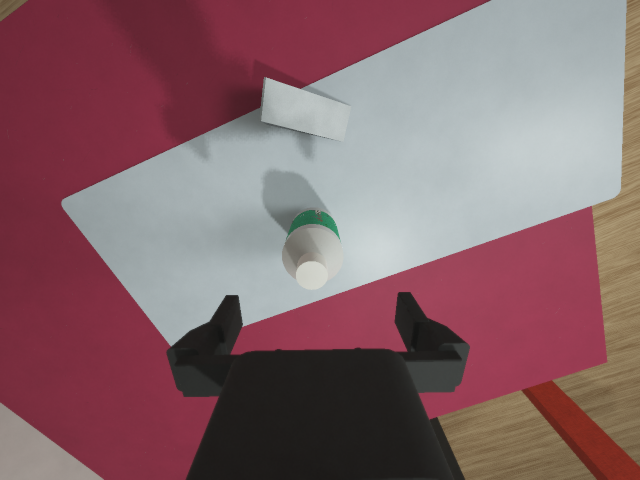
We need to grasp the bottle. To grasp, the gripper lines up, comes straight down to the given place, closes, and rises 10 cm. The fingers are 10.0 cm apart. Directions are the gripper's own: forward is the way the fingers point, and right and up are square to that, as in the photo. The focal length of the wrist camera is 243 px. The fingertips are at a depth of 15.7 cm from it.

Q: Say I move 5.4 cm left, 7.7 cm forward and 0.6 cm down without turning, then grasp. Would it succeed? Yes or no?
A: No

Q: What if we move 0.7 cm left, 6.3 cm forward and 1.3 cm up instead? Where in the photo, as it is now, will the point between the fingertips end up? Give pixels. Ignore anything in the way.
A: [309, 252]

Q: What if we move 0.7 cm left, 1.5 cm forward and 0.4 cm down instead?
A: [309, 301]
